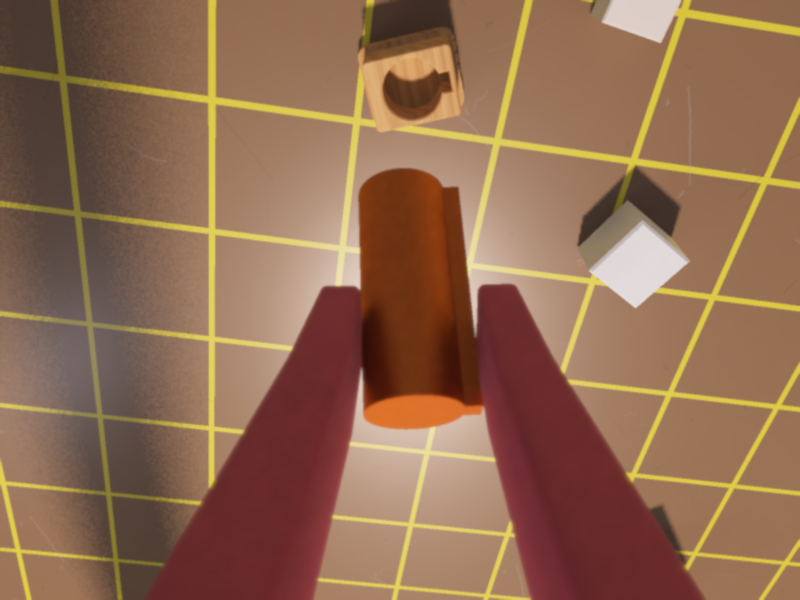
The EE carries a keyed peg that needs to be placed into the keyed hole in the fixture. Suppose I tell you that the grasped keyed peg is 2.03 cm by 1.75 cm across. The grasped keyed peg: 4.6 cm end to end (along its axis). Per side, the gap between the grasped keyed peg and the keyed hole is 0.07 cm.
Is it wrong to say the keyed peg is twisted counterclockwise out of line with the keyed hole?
Yes
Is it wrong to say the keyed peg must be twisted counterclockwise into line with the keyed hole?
No
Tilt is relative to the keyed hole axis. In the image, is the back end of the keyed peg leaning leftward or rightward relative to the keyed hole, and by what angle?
Rightward, 3°
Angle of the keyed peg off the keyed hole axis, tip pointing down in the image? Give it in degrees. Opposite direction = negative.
-30
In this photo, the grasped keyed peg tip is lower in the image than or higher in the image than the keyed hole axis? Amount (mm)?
Lower, 0.5 mm
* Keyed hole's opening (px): [412, 89]
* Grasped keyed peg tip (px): [401, 195]
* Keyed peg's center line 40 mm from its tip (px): [412, 380]
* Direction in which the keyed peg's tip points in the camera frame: [-0.05, -0.88, 0.48]
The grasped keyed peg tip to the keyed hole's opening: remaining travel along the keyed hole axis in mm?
Unclear when looking along the axis: probably 81 to 104 mm. A look from the side would settle it.
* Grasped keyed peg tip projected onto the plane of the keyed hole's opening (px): [401, 91]
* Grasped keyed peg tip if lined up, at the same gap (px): [418, 193]
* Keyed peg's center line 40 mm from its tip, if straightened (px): [400, 295]
